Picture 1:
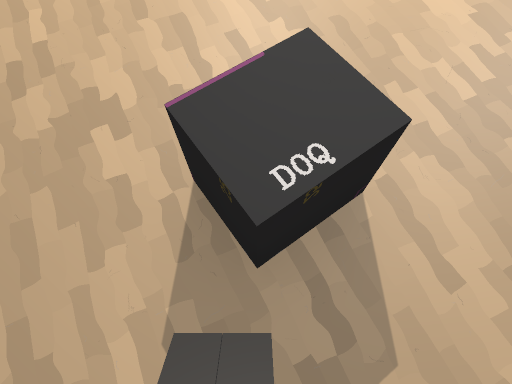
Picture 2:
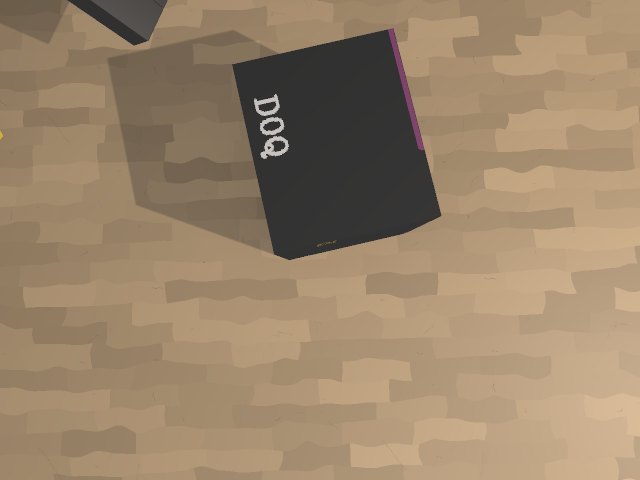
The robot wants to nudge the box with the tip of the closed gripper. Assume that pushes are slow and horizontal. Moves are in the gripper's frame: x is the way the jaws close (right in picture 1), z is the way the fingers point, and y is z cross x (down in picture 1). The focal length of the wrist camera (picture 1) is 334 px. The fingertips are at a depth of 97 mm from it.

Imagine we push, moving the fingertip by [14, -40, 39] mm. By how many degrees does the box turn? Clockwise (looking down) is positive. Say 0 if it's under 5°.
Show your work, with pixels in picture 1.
The push goes from [223, 354] to [269, 182].
In picture 1, it goes mostly up.
The center of mass is at [281, 156]. Projected to the push's height, it's at [285, 118].
The push's line passes through the center of mass.
Pushing up, through the center of mass, slides it with almost no turn.
Answer: 0
